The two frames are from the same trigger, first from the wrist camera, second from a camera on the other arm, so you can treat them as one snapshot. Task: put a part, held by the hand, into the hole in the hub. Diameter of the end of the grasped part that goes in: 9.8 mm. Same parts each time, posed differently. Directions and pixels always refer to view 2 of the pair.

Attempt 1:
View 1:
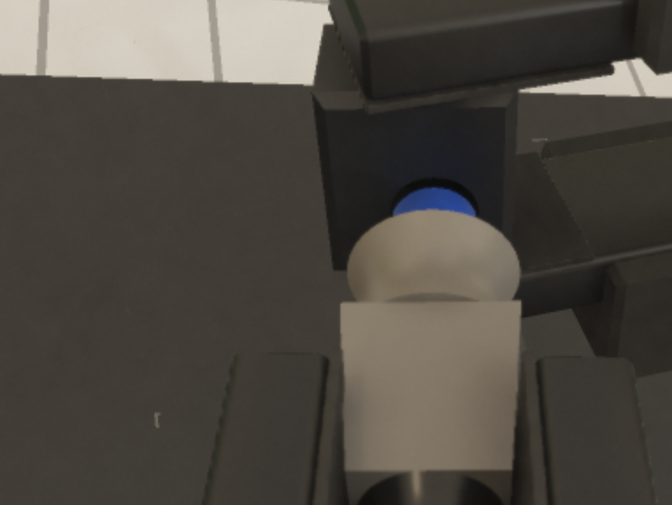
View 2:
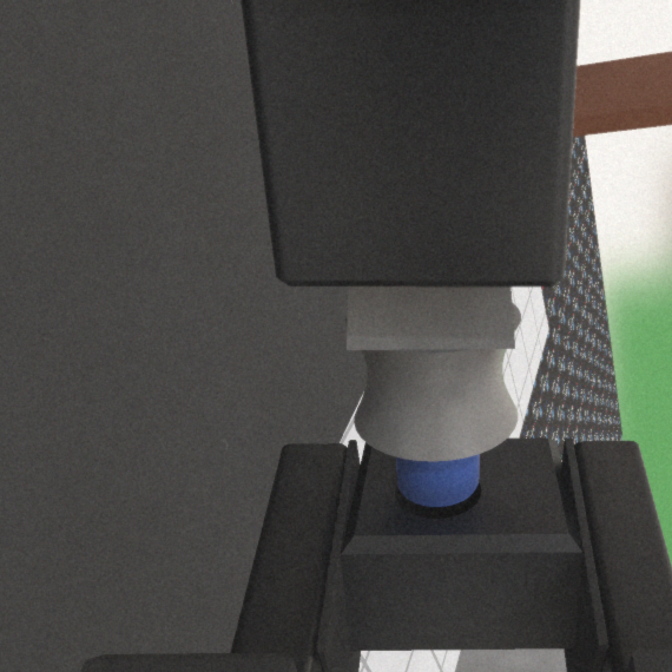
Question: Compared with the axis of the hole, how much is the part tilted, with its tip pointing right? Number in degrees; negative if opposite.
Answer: 0.0

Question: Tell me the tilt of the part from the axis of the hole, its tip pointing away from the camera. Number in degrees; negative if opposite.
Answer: 0.0

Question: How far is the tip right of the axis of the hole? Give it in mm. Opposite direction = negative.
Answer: 0
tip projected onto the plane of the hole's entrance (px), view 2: (438, 490)

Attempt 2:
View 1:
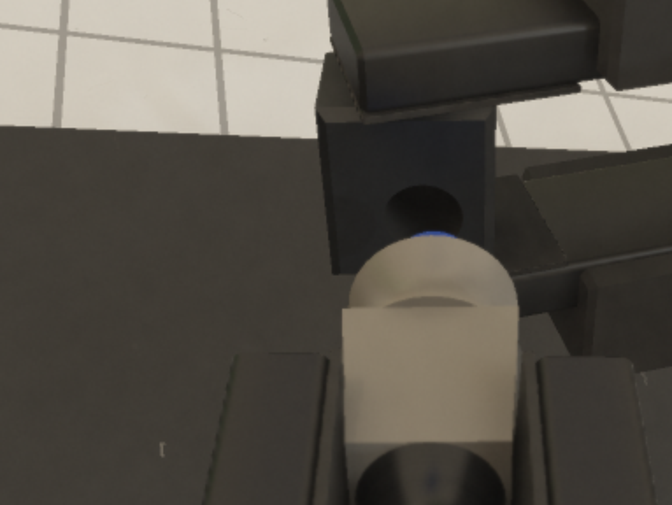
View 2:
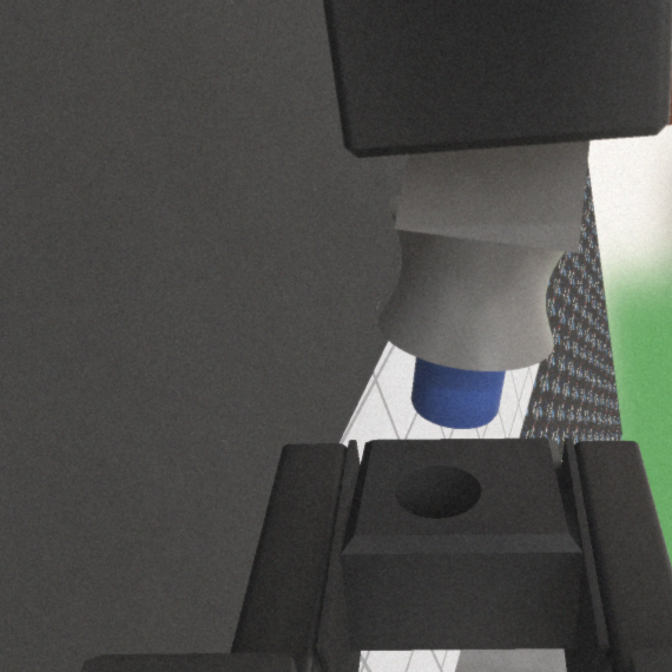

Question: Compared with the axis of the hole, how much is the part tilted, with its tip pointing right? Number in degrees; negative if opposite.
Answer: -8.2

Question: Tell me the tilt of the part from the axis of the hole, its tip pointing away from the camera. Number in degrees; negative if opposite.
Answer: 0.5

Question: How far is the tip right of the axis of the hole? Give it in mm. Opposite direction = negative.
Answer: 2
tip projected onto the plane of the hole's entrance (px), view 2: (455, 498)

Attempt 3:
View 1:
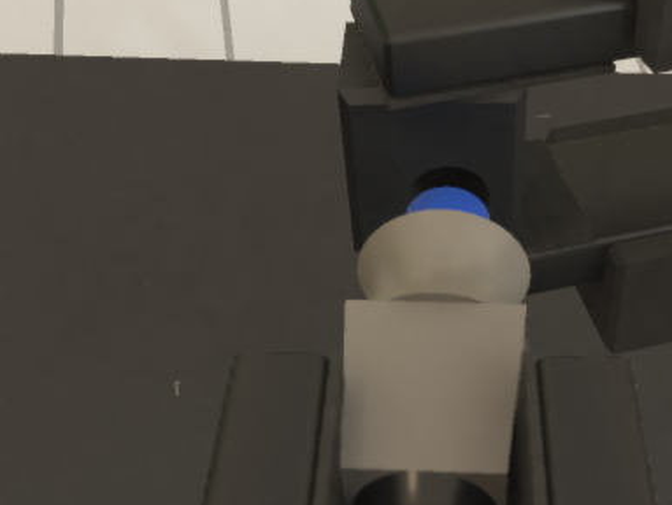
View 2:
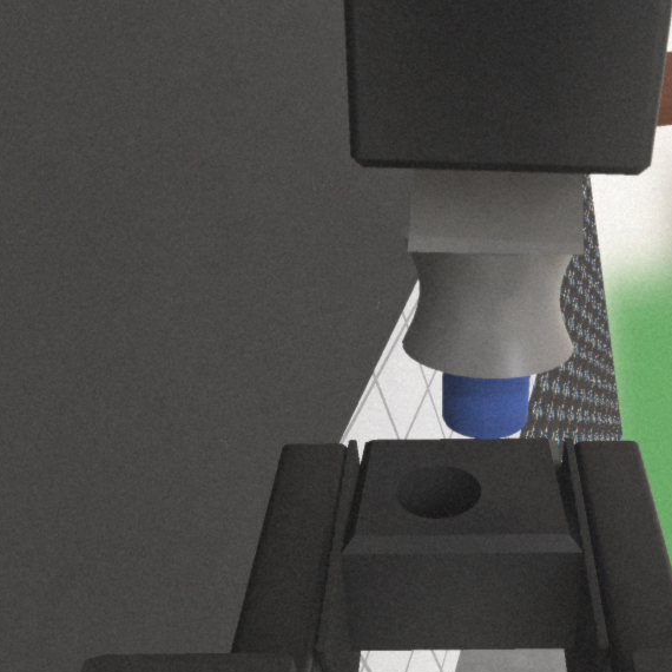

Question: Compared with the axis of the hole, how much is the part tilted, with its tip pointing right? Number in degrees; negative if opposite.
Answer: -1.5

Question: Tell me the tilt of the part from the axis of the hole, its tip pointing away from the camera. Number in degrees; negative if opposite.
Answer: -2.8

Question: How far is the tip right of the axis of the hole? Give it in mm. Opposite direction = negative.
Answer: 6
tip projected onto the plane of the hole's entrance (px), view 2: (484, 489)

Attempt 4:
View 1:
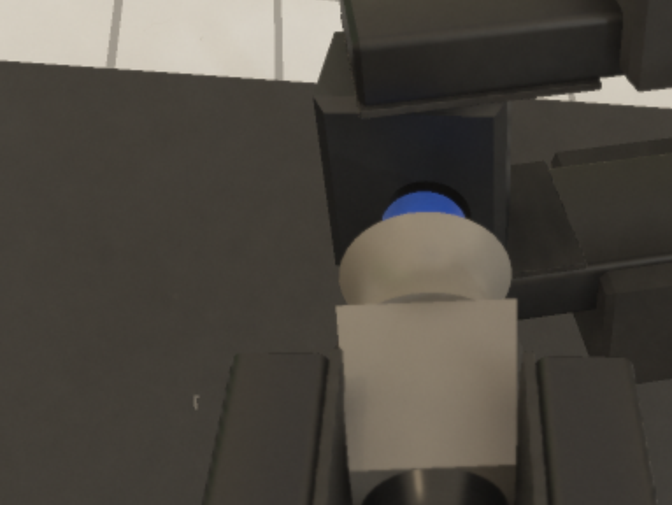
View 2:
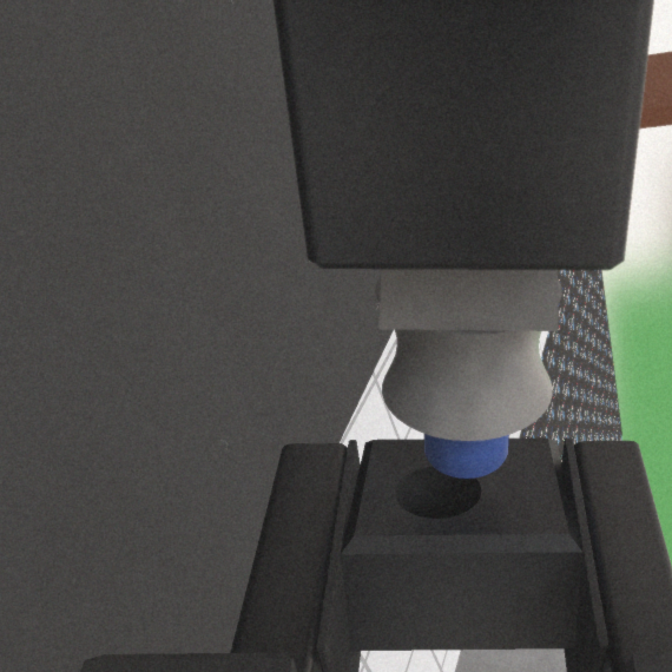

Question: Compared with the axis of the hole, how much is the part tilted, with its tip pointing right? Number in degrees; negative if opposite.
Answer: -0.6

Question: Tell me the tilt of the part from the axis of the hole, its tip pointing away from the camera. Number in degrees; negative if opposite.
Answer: 7.5

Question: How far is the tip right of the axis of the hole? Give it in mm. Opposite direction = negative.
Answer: 3
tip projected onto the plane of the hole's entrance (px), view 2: (466, 490)
